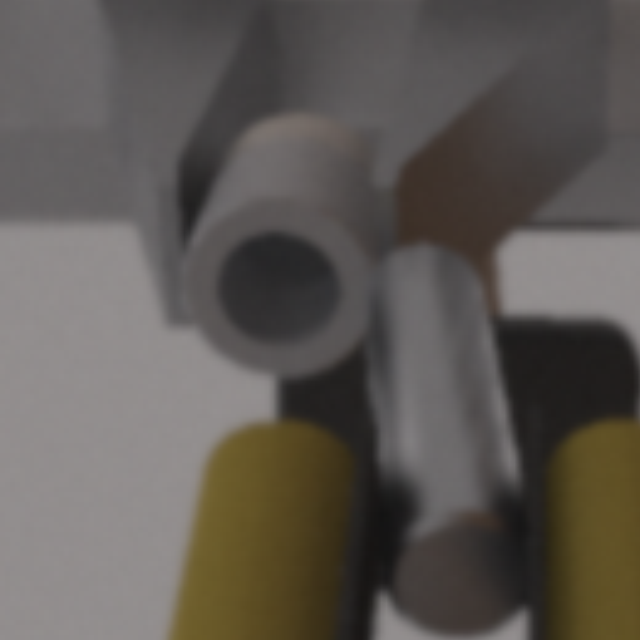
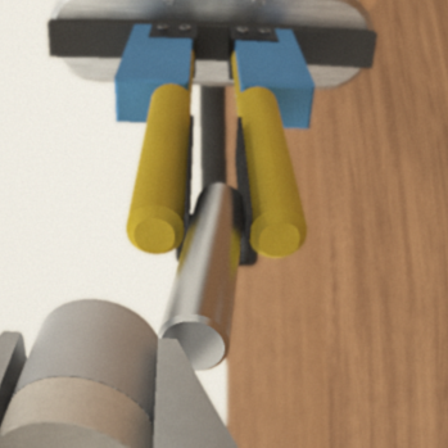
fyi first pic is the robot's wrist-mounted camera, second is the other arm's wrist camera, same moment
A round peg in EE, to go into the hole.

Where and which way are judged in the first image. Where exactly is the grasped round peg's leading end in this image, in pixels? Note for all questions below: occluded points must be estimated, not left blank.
[422, 296]
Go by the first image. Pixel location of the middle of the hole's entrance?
[279, 290]
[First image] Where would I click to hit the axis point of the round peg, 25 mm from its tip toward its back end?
[439, 419]
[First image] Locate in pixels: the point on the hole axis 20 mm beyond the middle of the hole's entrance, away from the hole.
[252, 384]
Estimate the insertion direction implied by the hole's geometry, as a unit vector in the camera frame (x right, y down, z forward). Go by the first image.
[0.00, -0.46, 0.89]
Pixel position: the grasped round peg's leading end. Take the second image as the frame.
[192, 346]
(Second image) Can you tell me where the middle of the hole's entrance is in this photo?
[99, 348]
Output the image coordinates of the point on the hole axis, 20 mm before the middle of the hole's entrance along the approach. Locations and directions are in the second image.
[116, 277]
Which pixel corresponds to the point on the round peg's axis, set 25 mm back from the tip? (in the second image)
[209, 261]
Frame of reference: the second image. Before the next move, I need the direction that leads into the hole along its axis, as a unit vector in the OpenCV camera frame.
[-0.01, 0.31, -0.95]
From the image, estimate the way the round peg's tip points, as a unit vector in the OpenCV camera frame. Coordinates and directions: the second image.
[-0.11, 0.31, -0.94]
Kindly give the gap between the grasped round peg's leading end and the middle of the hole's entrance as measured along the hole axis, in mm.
1.6
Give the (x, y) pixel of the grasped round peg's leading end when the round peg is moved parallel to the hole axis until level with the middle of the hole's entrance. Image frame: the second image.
[192, 353]
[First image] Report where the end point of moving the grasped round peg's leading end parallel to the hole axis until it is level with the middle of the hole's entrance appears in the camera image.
[423, 289]
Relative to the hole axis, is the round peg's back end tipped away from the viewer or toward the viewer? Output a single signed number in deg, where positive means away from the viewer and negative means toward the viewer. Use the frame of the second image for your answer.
-1
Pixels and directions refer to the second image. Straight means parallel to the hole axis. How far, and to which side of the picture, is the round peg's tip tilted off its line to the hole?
6° to the left
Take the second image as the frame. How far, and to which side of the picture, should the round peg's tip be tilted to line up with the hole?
6° to the right
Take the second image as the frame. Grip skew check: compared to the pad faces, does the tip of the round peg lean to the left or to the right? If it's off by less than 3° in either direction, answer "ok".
left
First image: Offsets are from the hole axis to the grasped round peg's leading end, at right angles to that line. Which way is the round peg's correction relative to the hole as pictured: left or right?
Left
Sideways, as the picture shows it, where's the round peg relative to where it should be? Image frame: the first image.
Too far right
